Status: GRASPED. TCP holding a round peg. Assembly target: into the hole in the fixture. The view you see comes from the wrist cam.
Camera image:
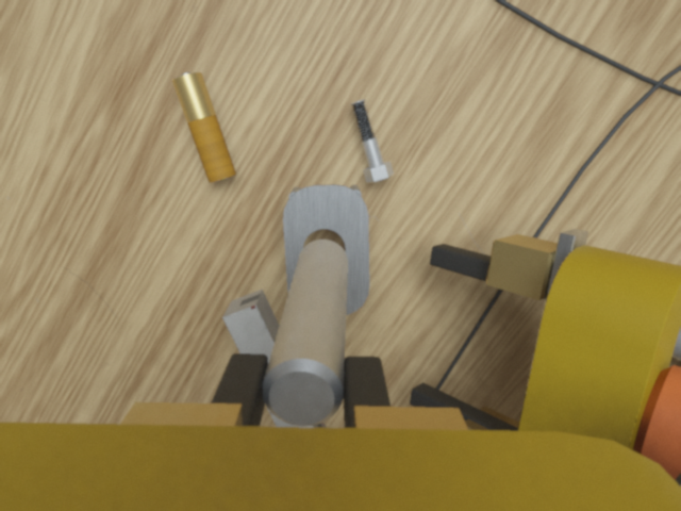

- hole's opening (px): (324, 249)
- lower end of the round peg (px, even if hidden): (323, 260)
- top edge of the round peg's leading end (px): (323, 242)
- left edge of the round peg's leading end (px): (304, 260)
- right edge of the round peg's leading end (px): (342, 261)
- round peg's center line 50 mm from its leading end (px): (313, 324)
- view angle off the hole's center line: 14.5°
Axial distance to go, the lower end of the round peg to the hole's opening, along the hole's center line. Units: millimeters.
Can't tell exactly from nearly end-on: about 42 to 67 mm. A look from the side would help.
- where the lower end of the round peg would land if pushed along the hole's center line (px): (324, 235)
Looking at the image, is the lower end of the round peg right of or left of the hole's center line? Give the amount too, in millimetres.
0 mm
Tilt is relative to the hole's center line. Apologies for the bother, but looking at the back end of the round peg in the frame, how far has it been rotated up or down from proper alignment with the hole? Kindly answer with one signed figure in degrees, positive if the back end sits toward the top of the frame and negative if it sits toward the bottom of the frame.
-6.4°
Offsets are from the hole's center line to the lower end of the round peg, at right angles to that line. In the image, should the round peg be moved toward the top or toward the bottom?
Bottom
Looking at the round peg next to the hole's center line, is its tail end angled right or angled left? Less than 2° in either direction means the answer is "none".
left
